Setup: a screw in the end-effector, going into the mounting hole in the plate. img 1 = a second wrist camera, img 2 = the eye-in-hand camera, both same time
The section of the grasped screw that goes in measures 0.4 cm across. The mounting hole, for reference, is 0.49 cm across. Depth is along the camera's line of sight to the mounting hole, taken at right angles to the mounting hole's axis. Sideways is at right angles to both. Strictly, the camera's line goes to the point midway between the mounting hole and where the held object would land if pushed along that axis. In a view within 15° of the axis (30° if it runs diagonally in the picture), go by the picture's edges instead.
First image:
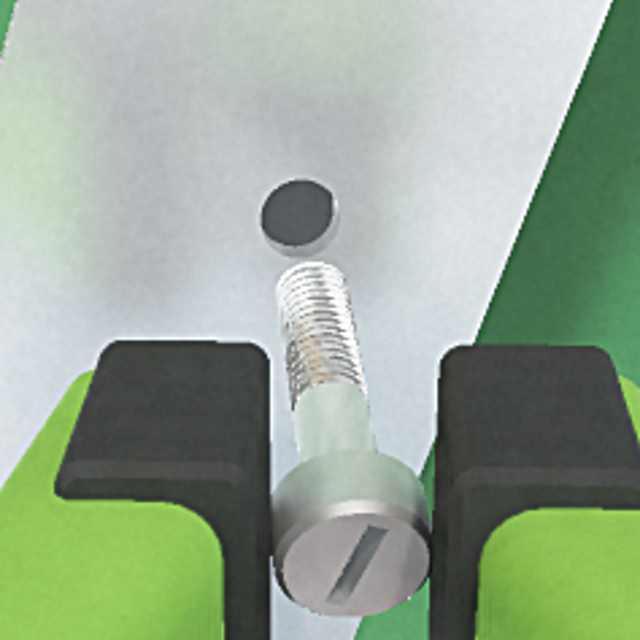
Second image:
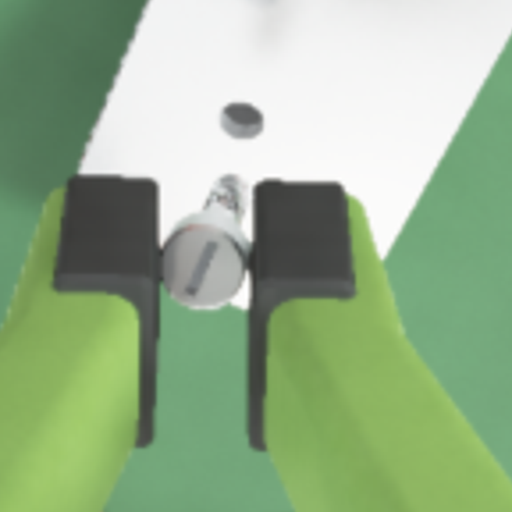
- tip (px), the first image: (311, 289)
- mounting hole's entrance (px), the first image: (300, 219)
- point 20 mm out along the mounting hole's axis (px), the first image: (344, 318)
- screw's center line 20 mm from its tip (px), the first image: (352, 544)
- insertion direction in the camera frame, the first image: [-0.09, -0.42, 0.91]
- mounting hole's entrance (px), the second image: (241, 121)
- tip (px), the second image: (231, 192)
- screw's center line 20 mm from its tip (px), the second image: (203, 262)
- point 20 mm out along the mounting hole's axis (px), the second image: (211, 243)
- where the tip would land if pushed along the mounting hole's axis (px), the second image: (249, 117)
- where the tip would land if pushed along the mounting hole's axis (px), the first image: (286, 229)
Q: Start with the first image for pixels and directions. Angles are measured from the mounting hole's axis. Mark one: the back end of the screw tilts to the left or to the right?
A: left
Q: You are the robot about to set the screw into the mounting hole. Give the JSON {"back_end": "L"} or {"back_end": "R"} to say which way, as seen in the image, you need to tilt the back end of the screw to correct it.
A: {"back_end": "R"}
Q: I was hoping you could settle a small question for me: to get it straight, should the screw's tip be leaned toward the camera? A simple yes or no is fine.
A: No
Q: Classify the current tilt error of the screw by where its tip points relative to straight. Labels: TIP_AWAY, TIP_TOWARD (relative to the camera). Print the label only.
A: TIP_TOWARD
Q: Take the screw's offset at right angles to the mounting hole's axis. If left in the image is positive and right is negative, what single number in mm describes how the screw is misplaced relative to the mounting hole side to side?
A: +1.0 mm
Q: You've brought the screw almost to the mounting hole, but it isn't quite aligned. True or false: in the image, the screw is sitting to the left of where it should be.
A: True
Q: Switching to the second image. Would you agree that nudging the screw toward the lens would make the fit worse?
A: Yes
